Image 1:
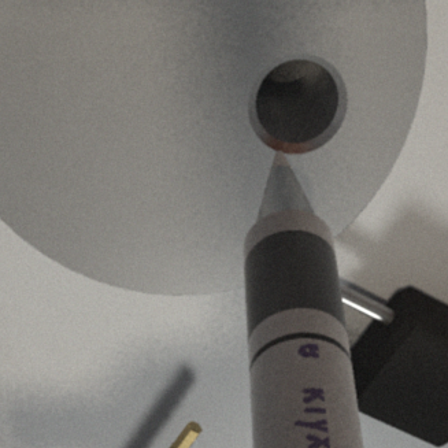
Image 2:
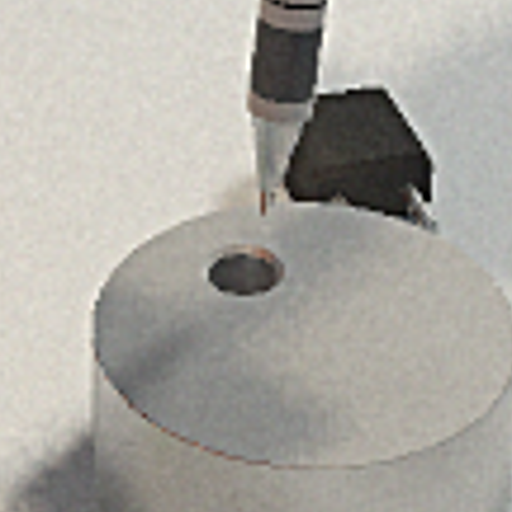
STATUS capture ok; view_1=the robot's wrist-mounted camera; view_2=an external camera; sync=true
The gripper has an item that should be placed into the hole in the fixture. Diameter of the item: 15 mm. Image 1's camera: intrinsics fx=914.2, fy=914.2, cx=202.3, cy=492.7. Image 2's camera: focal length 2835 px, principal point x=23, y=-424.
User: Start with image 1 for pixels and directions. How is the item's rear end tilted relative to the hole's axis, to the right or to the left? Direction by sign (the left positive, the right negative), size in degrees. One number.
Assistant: 2
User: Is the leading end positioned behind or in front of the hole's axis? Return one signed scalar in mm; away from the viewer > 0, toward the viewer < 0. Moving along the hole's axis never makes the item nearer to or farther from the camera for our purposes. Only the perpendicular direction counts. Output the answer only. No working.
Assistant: 1.4
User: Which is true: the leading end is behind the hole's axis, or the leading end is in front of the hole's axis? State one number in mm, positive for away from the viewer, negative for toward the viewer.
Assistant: 1.4
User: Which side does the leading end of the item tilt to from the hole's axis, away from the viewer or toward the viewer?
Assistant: Toward
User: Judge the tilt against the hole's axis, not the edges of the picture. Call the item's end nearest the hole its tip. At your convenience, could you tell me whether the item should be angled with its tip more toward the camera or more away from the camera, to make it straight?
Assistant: Away
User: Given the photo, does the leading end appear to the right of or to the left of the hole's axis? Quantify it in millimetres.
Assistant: 4.8 mm left
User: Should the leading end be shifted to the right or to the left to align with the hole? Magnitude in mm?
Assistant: 4.8 mm right
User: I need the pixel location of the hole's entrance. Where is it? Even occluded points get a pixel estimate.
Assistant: x=297, y=105
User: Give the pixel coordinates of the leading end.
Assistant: x=279, y=154
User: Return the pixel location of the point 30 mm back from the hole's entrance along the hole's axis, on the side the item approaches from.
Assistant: x=310, y=174
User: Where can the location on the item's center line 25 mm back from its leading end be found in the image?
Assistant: x=287, y=242
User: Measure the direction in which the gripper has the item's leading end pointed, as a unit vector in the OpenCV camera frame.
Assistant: [-0.01, -0.80, 0.60]
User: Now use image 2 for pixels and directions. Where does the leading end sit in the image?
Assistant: x=264, y=214
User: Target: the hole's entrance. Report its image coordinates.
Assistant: x=242, y=269
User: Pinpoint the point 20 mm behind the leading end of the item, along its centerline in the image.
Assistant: x=275, y=134
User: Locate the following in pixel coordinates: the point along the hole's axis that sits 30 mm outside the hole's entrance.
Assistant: x=243, y=160
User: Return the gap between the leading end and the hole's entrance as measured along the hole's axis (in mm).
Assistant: 16.4
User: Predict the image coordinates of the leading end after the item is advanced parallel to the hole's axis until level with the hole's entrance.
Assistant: x=264, y=273
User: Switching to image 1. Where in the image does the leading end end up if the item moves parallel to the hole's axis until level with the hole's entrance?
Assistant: x=274, y=118
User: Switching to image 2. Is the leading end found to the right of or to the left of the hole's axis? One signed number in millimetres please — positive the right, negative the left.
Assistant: 4.9
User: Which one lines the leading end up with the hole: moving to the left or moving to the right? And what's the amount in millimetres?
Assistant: 4.9 mm left
